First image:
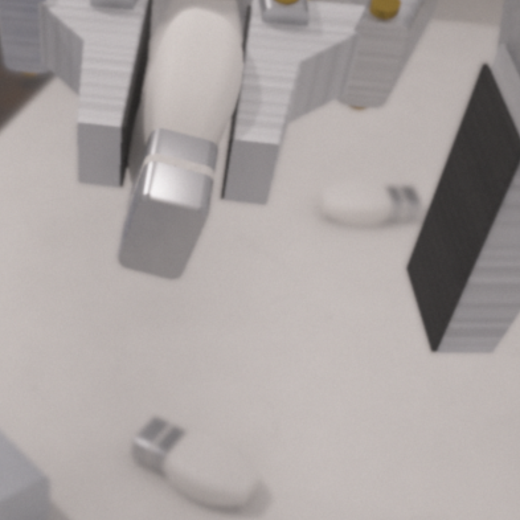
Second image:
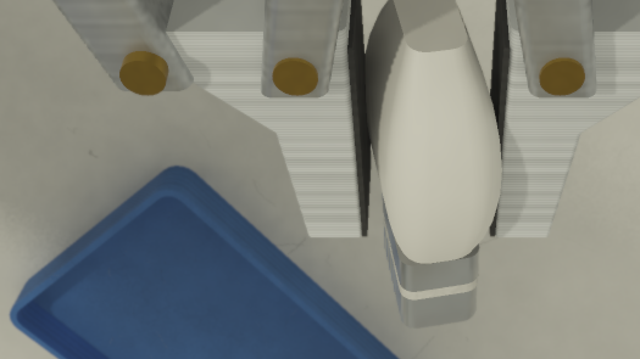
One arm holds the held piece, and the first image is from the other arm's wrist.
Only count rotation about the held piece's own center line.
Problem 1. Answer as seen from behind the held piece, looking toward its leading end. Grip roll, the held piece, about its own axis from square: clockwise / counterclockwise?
counterclockwise

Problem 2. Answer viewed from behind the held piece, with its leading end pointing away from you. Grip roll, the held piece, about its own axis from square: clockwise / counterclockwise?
counterclockwise

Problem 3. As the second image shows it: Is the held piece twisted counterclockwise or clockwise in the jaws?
counterclockwise

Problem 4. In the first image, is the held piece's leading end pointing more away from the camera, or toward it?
toward

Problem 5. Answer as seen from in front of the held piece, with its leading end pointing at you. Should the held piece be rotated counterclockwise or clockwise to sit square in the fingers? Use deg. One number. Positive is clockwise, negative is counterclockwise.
-11

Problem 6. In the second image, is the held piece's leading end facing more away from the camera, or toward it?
away
